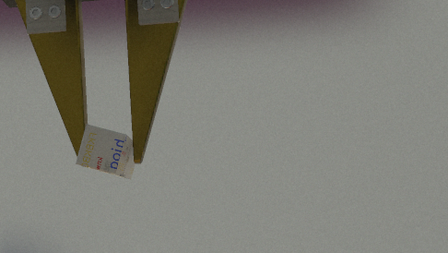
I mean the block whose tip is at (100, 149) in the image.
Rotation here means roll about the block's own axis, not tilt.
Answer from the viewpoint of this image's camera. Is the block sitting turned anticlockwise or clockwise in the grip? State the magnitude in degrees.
18.4 deg clockwise
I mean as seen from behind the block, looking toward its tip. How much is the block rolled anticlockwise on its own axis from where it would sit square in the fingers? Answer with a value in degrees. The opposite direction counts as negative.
+18.4
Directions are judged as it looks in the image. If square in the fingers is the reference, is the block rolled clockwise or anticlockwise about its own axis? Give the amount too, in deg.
18.4 deg clockwise
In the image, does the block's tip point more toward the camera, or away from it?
Toward
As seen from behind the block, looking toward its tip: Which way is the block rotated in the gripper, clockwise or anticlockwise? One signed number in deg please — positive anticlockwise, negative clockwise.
+18.4
